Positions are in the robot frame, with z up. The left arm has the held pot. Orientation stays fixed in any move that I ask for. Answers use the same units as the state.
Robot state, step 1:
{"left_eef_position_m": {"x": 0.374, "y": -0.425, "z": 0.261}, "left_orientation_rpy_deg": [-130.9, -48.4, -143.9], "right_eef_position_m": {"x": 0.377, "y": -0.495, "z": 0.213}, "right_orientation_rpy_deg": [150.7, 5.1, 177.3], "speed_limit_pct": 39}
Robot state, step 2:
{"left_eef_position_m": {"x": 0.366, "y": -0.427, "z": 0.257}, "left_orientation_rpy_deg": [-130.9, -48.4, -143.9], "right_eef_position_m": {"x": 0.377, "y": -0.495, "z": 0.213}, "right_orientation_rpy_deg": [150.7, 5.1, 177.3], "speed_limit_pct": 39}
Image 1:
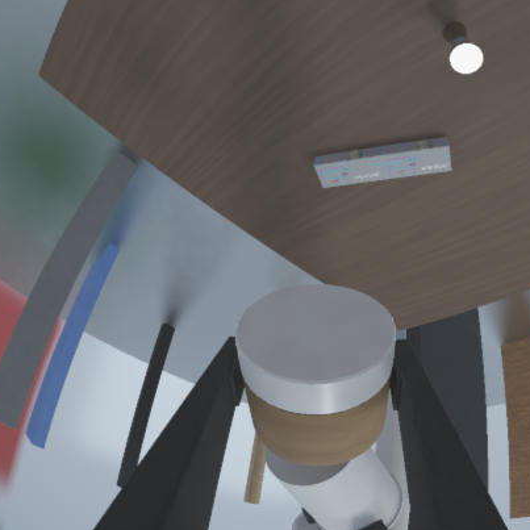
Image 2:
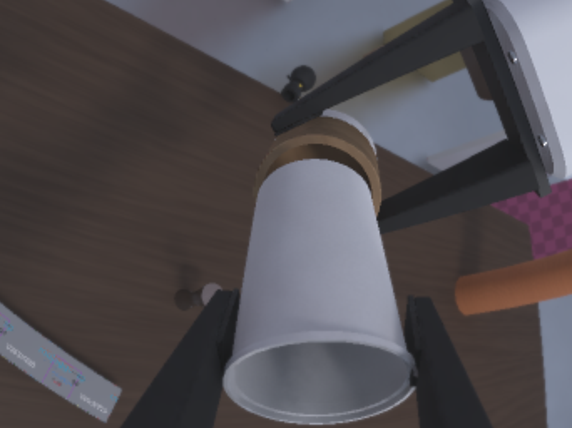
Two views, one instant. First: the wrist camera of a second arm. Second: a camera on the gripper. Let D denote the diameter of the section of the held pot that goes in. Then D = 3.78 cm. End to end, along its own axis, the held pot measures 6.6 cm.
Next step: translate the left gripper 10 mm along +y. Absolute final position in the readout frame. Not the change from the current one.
{"x": 0.366, "y": -0.417, "z": 0.257}
